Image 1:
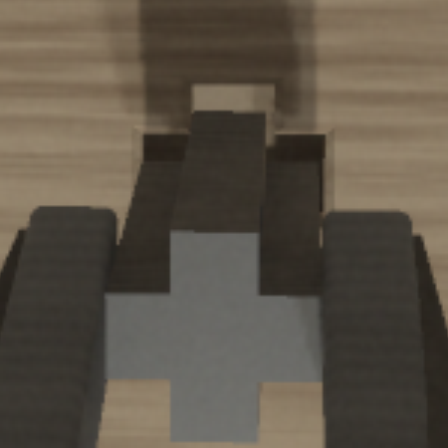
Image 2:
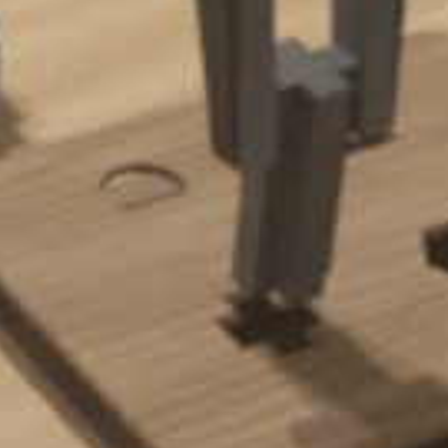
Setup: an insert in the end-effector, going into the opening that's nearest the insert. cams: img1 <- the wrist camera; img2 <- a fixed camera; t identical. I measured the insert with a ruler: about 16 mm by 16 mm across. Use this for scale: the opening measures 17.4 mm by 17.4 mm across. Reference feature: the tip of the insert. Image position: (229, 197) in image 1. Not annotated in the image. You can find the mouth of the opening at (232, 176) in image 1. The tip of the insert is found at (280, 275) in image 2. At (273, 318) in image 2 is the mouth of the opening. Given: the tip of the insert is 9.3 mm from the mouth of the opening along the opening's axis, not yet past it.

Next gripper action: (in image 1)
It's lined up and straight, so push it straight in.
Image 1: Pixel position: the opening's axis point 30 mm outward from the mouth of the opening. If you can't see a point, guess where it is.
(221, 265)
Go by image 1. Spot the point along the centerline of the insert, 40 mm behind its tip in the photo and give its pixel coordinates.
(214, 333)
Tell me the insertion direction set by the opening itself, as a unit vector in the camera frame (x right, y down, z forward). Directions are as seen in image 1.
[0.07, -0.16, 0.98]
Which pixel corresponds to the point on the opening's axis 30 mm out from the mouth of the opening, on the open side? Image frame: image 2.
(291, 172)
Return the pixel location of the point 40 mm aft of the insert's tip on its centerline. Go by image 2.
(304, 72)
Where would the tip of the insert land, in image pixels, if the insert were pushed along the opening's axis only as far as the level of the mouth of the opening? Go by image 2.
(275, 320)
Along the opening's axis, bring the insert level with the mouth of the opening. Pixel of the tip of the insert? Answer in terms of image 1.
(232, 172)
